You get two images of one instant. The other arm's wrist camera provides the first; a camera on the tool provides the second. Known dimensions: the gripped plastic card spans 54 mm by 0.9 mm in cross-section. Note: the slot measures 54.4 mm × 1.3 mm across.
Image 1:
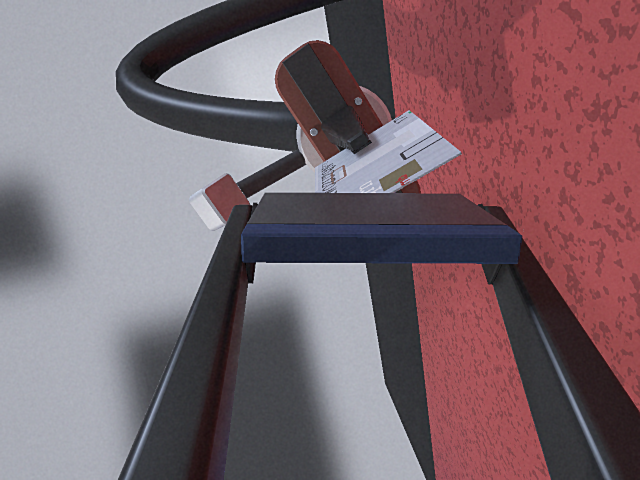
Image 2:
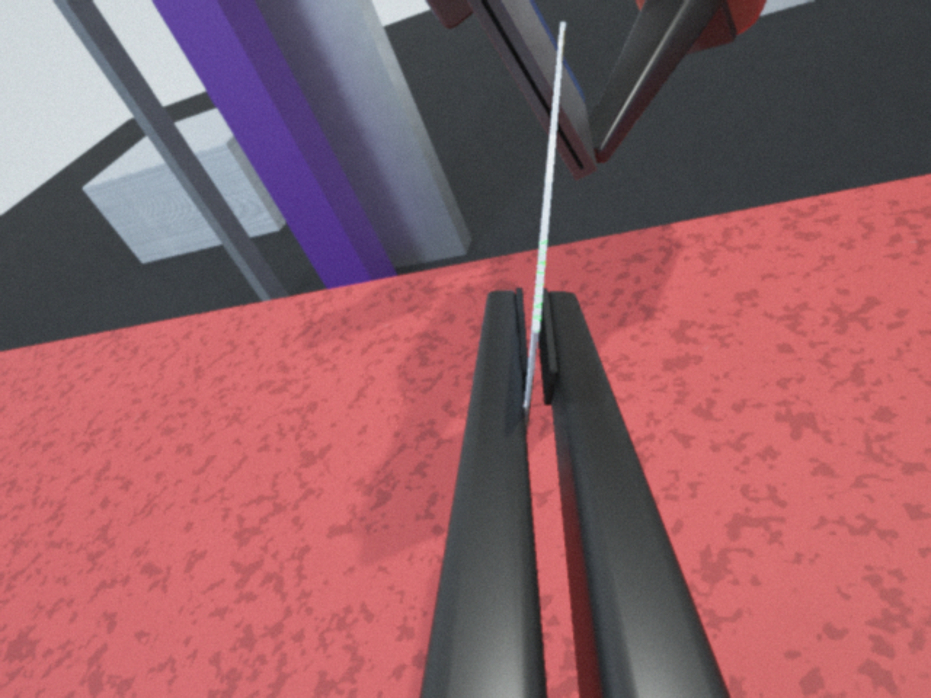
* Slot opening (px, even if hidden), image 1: (362, 203)
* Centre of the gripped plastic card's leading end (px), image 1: (385, 196)
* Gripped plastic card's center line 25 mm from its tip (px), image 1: (376, 174)
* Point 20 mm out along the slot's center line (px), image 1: (356, 190)
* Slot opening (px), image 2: (534, 87)
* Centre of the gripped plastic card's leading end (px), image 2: (552, 133)
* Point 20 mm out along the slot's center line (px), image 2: (538, 130)
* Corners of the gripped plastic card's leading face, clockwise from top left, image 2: (560, 28), (564, 28), (545, 215), (542, 215)
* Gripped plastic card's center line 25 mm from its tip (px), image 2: (546, 199)
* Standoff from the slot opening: 9.1 mm
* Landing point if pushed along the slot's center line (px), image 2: (550, 114)
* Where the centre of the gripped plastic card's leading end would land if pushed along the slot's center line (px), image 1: (389, 202)

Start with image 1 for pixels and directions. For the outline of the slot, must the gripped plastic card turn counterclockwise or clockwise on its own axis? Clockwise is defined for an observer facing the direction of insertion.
Counterclockwise

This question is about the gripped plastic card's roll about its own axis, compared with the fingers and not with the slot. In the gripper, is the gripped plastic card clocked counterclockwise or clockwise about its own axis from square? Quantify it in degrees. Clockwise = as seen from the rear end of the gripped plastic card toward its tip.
2° counterclockwise

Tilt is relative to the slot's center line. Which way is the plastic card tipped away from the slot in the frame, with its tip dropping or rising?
dropping

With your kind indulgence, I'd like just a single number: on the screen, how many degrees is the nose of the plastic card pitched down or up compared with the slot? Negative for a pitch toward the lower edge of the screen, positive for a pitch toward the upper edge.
-7°

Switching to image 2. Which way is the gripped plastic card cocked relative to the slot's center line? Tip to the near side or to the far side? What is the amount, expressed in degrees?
2° to the near side
